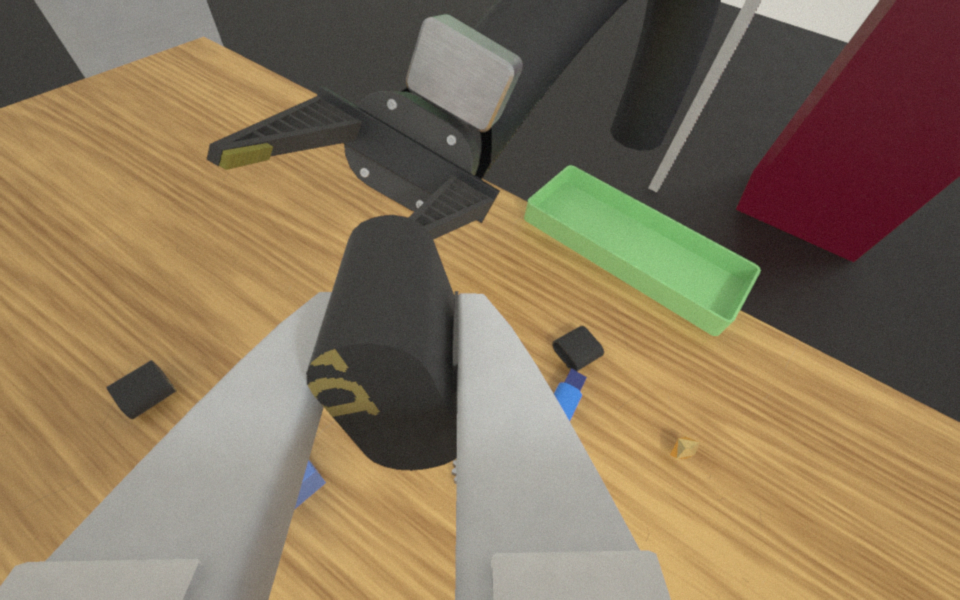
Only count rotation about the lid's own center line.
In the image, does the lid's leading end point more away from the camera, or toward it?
Away
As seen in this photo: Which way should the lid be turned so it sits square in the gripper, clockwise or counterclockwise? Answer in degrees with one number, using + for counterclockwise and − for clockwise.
-16
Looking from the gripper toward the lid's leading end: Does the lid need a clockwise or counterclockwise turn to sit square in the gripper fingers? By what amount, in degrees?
Clockwise, 16 deg
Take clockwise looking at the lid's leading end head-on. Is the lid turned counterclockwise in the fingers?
No
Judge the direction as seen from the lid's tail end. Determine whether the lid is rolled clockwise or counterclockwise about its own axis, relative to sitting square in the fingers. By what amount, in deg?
Counterclockwise, 16 deg
